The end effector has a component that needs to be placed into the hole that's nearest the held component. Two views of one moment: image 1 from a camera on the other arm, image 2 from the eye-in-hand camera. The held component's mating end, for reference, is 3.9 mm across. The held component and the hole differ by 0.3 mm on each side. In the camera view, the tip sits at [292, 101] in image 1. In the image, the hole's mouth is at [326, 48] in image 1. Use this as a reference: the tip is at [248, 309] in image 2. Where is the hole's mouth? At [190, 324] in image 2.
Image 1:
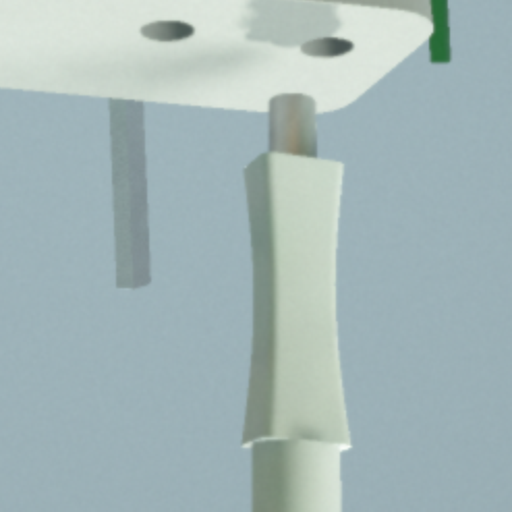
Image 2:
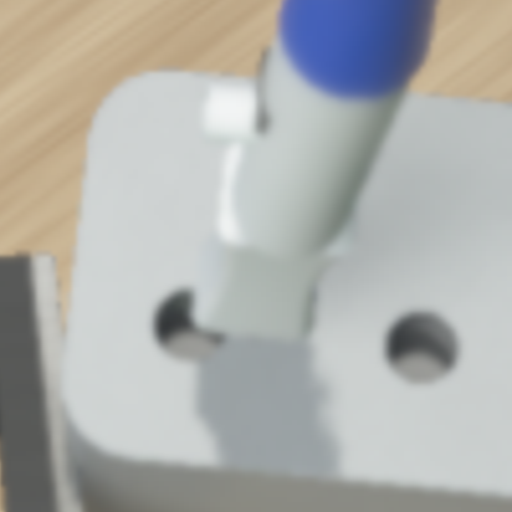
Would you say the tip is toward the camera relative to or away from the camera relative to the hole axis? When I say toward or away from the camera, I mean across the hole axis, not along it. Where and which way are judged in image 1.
Toward
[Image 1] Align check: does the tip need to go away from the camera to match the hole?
Yes
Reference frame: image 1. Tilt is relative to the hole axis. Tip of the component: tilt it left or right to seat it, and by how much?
Left by 3°
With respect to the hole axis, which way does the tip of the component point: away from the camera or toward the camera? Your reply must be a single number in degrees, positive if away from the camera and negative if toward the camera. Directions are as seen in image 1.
1
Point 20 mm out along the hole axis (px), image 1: [346, 284]
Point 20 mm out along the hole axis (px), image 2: [193, 247]
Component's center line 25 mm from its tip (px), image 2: [286, 208]
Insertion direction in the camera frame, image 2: [-0.04, 0.33, 0.94]
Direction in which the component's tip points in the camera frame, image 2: [-0.10, 0.32, 0.94]
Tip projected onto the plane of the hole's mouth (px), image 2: [246, 327]
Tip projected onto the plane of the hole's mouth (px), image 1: [288, 44]
